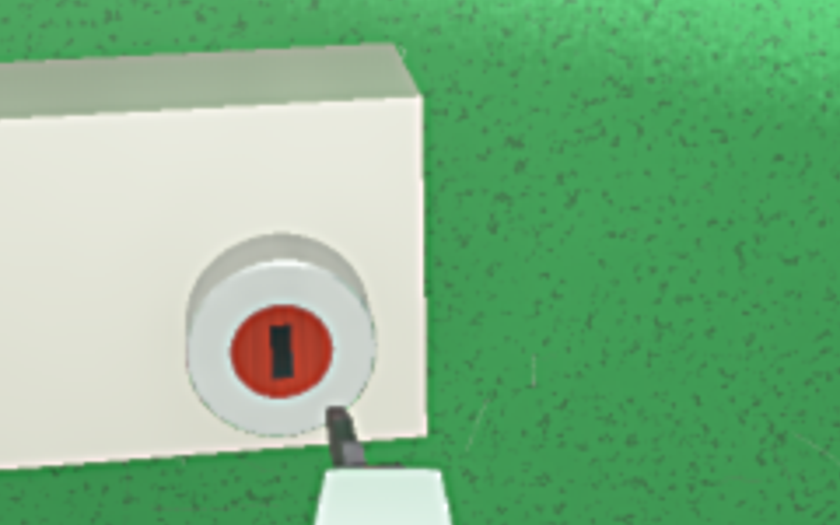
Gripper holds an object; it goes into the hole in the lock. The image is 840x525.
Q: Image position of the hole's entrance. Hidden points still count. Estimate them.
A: [281, 351]
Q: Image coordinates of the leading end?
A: [334, 413]
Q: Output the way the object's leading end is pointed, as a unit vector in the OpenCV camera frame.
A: [-0.20, -0.31, 0.93]
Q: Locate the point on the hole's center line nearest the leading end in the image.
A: [289, 417]
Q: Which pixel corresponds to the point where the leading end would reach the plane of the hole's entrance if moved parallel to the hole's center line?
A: [323, 349]
